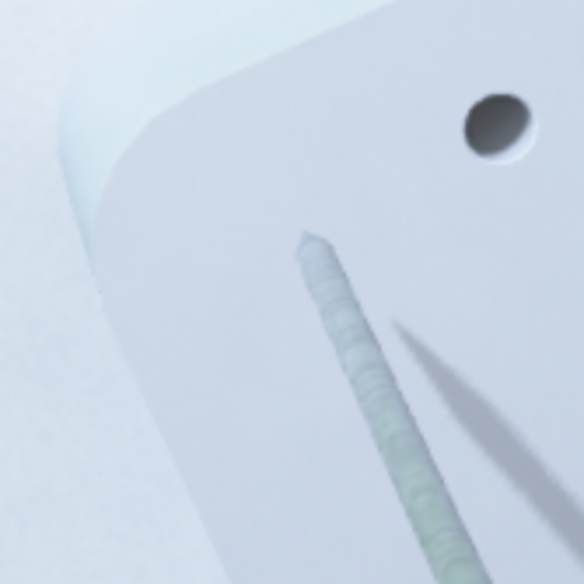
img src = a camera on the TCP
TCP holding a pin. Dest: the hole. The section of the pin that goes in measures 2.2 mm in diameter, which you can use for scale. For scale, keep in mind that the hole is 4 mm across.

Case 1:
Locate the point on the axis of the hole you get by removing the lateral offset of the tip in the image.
[517, 147]

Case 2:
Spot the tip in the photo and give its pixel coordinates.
[305, 233]

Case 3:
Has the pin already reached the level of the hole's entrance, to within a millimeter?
no

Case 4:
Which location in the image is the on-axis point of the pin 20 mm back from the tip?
[372, 380]

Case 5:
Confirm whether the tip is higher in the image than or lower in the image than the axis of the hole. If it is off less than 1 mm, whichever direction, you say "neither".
lower

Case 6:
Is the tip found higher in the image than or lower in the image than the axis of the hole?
lower

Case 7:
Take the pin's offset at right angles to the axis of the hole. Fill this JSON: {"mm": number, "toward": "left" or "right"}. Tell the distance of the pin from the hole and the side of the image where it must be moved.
{"mm": 11.8, "toward": "right"}

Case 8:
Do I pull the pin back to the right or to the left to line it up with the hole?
right

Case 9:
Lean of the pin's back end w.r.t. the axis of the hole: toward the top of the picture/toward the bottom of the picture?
down

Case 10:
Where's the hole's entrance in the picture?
[500, 128]

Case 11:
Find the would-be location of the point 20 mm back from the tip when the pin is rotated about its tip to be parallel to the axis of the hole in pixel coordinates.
[372, 351]

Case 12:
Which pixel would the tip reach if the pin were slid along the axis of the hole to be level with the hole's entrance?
[293, 212]
